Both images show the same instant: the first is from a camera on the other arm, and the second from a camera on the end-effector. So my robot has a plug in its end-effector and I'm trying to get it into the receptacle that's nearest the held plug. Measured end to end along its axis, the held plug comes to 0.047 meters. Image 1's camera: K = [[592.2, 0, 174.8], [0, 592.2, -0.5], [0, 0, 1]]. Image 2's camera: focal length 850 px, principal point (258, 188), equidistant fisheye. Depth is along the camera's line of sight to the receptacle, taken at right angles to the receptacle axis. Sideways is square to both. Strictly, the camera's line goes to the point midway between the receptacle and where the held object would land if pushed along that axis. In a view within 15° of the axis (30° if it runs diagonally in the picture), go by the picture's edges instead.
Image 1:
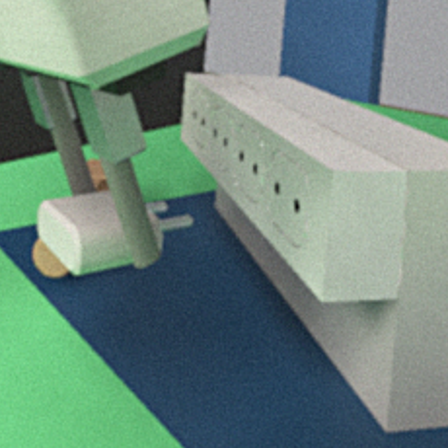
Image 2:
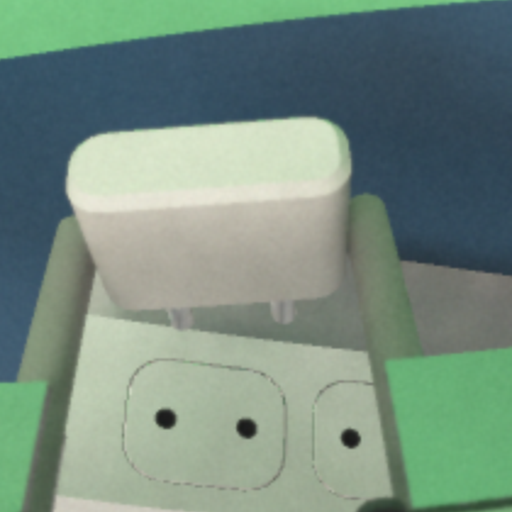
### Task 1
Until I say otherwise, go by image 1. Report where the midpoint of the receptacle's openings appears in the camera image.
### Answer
(286, 196)
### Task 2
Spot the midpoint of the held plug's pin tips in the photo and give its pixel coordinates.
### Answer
(177, 213)
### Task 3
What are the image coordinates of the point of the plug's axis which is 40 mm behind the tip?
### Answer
(75, 232)
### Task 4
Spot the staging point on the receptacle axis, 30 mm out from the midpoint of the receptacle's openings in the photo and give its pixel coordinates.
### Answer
(214, 196)
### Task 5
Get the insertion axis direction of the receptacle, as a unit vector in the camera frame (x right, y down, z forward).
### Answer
[0.97, 0.07, 0.22]
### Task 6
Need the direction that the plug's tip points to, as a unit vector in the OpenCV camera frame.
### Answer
[0.87, 0.02, 0.49]
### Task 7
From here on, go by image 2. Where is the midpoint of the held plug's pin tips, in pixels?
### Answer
(233, 318)
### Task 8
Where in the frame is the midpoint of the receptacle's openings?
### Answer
(206, 423)
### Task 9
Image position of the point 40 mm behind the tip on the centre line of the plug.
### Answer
(211, 187)
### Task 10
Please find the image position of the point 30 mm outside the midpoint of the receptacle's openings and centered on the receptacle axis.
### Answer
(233, 376)
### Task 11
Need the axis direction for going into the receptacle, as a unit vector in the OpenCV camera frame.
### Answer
[-0.23, 0.56, 0.80]
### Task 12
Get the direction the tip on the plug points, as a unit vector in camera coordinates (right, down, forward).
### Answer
[0.06, 0.61, 0.79]
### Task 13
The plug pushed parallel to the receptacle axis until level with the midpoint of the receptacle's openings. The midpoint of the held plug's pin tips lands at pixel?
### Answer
(193, 401)
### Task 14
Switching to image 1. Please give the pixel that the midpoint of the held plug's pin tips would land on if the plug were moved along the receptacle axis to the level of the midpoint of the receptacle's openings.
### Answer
(288, 213)
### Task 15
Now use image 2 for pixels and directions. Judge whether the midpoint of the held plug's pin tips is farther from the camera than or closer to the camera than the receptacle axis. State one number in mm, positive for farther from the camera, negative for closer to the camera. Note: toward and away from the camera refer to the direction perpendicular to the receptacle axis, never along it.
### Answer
4
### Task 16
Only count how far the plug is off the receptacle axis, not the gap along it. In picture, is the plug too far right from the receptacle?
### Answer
No
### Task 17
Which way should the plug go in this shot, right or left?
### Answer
It should go right.
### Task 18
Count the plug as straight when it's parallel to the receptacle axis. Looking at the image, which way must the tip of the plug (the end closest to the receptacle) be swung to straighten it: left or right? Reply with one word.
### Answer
left
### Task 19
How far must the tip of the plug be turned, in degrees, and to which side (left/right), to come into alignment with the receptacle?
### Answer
16 degrees, left
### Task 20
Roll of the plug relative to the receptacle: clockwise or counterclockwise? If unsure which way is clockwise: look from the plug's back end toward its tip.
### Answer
Counterclockwise
